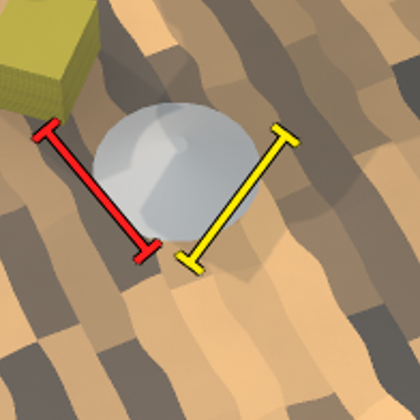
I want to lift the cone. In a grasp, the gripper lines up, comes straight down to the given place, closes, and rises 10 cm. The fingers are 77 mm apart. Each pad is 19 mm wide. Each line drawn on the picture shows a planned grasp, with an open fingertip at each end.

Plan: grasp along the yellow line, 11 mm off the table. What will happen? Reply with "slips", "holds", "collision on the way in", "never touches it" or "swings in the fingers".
never touches it
